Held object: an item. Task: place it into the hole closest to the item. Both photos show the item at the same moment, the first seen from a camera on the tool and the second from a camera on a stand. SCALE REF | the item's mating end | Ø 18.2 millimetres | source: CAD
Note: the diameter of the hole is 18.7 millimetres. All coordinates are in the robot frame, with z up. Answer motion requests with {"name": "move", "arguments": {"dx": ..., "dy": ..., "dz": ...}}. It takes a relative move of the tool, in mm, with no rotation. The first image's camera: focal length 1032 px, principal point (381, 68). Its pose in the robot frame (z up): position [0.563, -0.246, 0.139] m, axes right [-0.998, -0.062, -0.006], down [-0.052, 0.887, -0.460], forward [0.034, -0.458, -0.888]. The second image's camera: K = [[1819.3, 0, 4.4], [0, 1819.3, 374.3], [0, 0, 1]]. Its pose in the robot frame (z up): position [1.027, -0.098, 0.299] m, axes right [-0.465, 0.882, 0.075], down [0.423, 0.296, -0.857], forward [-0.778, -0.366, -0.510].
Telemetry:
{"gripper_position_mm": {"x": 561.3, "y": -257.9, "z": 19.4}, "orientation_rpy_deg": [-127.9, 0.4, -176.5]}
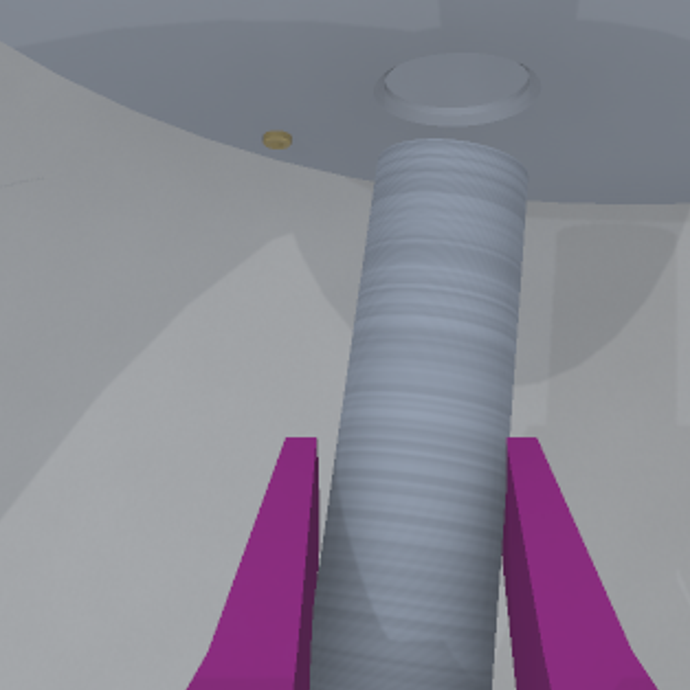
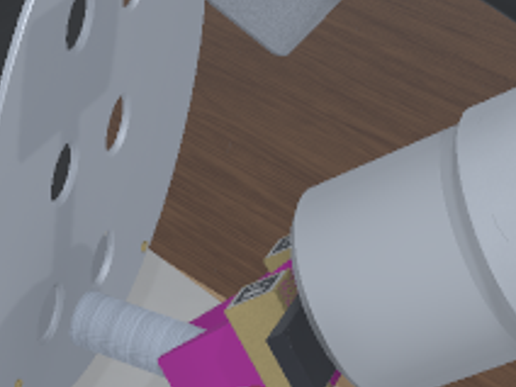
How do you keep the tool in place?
{"name": "move", "arguments": {"dx": 0.0, "dy": 0.0, "dz": 0.0}}

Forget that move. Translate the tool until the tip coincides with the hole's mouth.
{"name": "move", "arguments": {"dx": -0.4, "dy": -11.8, "dz": -2.6}}
